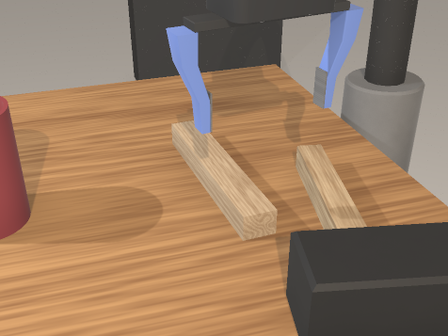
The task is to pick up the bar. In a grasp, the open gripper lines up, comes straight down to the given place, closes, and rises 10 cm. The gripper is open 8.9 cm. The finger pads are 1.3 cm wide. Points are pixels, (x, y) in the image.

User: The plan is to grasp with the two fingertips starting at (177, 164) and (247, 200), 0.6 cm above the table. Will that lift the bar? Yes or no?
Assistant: No
